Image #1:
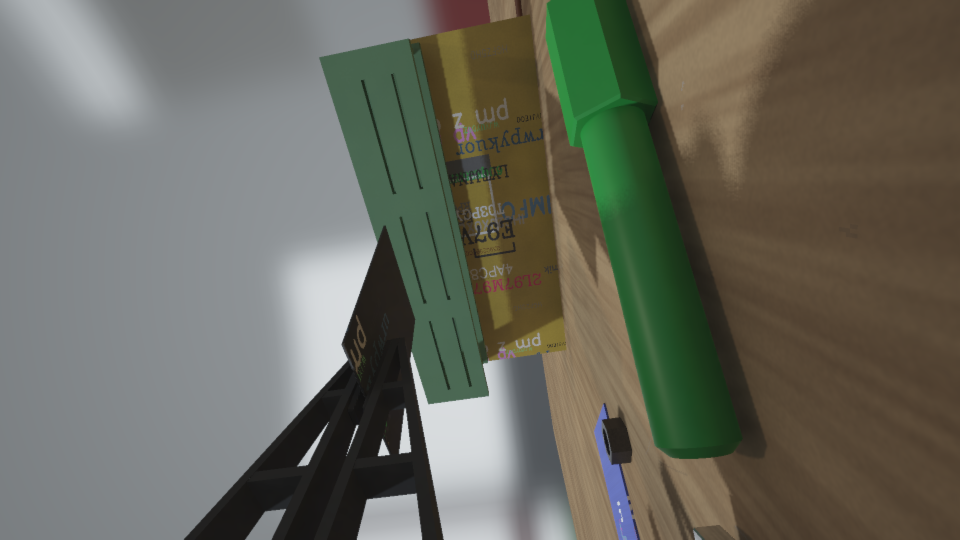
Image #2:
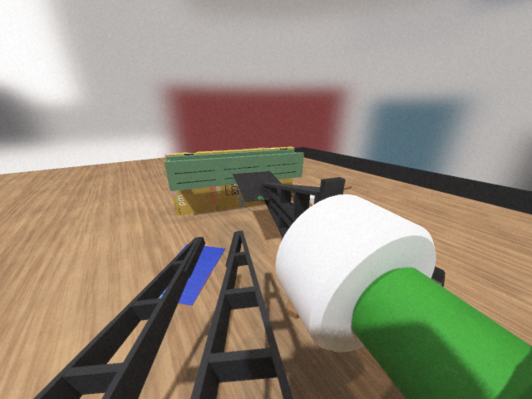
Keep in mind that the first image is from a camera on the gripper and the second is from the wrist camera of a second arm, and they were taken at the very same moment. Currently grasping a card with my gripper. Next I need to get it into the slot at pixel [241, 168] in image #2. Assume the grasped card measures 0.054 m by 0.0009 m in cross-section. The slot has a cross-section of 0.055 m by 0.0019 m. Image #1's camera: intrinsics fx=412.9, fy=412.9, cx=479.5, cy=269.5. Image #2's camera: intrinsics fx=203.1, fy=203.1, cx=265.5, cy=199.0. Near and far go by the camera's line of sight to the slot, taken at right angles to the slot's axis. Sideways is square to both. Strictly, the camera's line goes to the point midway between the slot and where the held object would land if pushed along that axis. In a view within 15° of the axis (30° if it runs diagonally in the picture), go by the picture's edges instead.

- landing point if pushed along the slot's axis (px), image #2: (246, 167)
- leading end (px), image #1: (400, 275)
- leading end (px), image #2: (251, 172)

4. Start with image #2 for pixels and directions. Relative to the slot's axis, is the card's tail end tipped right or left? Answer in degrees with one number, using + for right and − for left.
-3.0
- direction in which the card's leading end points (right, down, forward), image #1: [-0.07, -0.48, 0.88]
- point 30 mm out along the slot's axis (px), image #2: (246, 173)
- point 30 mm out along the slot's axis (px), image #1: (404, 288)
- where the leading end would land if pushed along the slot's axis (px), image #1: (410, 250)
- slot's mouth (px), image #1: (413, 262)

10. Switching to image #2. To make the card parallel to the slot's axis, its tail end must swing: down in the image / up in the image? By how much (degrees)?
3.5 degrees up

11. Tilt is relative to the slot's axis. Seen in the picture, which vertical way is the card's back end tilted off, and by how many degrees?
Down, 3.5°
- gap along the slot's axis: 0.0305 m
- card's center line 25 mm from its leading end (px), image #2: (256, 178)
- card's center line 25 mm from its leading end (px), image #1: (394, 303)
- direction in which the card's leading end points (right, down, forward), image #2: [-0.29, -0.44, 0.85]

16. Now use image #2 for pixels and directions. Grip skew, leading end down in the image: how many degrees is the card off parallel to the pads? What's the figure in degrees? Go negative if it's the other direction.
-3.5
